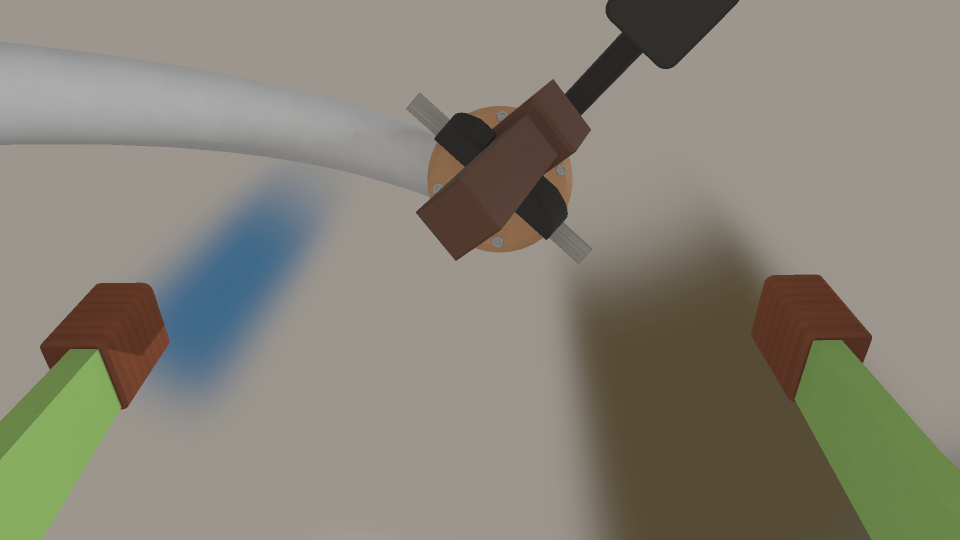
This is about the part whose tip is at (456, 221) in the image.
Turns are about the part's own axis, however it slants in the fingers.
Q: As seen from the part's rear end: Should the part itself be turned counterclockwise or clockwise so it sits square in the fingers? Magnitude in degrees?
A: Clockwise, 11°
